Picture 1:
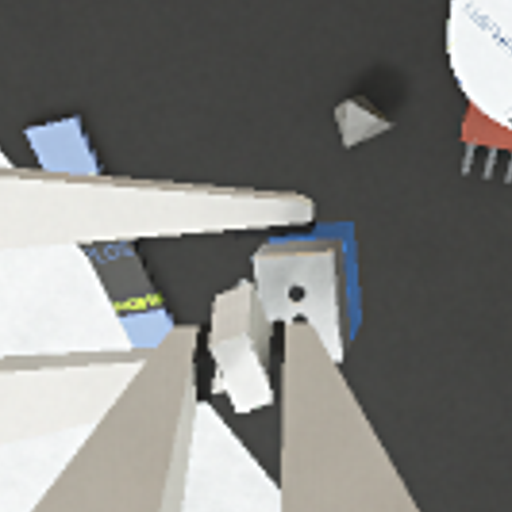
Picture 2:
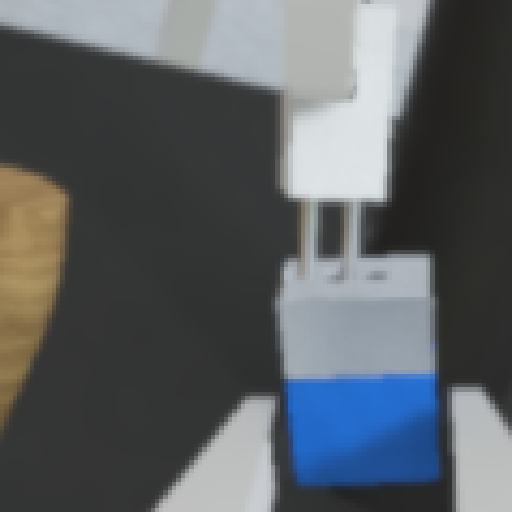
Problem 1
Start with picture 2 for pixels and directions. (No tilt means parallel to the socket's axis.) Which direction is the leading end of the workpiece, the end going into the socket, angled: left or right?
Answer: left
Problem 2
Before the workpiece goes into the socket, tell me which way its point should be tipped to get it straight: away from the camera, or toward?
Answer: Away
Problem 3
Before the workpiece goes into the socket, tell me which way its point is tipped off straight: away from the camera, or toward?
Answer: Toward
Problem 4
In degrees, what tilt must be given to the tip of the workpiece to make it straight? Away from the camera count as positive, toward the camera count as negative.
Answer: +9°
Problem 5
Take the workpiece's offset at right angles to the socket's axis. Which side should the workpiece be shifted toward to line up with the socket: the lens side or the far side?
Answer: the far side
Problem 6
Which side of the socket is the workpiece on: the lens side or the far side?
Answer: the lens side
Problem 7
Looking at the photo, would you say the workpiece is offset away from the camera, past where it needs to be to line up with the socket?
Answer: No
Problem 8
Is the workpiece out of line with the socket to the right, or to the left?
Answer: left
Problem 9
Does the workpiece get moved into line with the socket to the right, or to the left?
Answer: right
